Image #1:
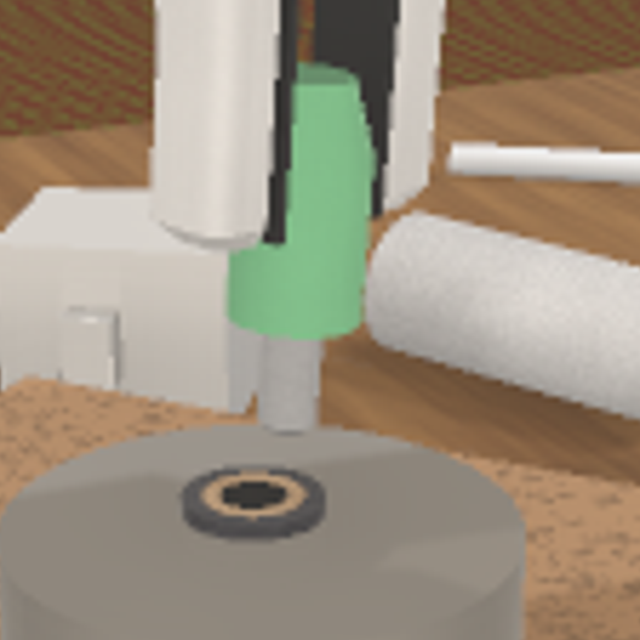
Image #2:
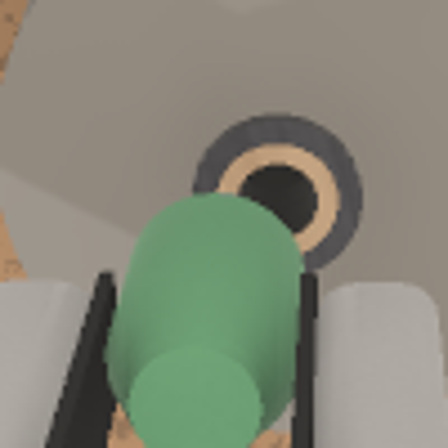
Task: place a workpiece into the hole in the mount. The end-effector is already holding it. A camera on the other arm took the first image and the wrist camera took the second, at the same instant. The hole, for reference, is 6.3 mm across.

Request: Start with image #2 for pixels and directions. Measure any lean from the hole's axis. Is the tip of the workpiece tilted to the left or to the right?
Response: The tip is tilted to the right.

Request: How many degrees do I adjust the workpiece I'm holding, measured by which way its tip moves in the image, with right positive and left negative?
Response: -3°

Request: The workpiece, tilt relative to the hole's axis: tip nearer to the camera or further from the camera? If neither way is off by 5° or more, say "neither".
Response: neither

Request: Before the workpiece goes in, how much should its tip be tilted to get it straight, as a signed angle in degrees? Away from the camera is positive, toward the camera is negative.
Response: -2°

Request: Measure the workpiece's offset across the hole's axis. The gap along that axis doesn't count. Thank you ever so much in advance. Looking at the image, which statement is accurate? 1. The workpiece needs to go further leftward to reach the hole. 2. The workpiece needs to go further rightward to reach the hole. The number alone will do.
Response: 2

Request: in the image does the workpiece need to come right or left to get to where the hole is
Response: right
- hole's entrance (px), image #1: [253, 495]
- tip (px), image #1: [286, 427]
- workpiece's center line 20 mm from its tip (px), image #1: [300, 220]
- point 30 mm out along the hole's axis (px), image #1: [251, 181]
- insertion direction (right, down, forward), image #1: [-0.05, 0.92, 0.40]
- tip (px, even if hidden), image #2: [225, 223]
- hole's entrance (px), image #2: [277, 201]
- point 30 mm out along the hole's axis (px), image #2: [286, 368]
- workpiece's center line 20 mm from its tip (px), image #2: [208, 325]
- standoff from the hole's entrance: 5.6 mm
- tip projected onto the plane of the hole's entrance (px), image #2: [225, 197]
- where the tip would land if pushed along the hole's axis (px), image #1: [286, 483]
